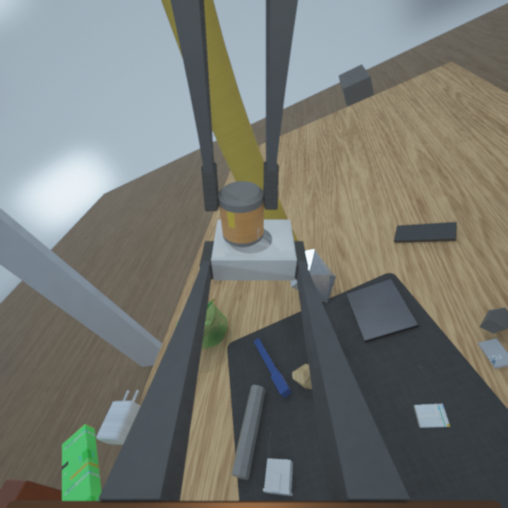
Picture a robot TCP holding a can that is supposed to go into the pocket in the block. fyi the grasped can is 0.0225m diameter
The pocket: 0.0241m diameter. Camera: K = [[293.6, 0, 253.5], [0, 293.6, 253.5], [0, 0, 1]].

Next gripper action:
Shift the can 3.7 mm to the right and 1.7 mm toward the viewer. Then slide it straight in.
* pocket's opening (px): (250, 238)
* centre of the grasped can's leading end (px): (243, 236)
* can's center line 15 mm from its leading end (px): (242, 213)
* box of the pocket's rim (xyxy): [228, 225, 272, 253]
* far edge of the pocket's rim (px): (249, 225)
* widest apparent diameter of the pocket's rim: 44 px
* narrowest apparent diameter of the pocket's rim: 28 px
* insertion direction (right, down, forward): [0.00, 0.75, 0.67]
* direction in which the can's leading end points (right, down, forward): [0.03, 0.74, 0.67]

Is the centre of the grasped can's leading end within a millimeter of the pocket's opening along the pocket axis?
yes
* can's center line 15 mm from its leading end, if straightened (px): (242, 213)
